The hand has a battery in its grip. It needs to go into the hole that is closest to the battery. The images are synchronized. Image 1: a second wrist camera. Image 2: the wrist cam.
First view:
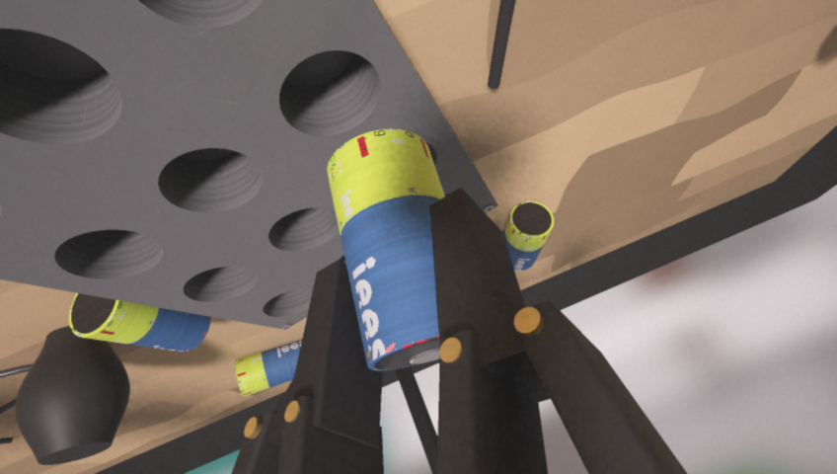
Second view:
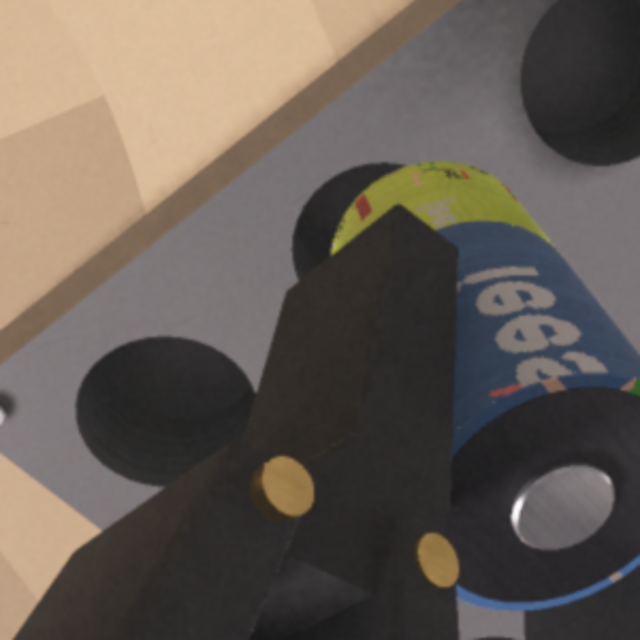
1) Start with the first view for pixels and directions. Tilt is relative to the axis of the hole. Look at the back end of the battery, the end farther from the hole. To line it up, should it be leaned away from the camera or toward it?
Toward it
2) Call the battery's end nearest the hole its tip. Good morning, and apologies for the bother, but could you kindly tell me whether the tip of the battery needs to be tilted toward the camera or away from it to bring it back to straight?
Away
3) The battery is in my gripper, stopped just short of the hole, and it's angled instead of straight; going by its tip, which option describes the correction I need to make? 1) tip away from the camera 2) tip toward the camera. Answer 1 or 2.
1
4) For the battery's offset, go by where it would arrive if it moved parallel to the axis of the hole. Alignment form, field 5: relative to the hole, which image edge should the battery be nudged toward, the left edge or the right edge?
Left edge
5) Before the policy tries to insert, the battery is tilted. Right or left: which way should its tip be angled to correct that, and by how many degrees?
Left, 7 degrees
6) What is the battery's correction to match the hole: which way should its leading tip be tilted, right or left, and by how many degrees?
Left, 7 degrees
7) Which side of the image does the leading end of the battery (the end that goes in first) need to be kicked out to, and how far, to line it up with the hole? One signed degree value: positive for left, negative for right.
7°
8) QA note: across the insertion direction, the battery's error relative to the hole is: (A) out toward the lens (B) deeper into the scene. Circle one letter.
B
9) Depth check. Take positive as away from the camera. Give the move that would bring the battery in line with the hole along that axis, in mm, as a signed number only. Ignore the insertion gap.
-8
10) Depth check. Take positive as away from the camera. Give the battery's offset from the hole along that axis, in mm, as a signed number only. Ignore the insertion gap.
+8
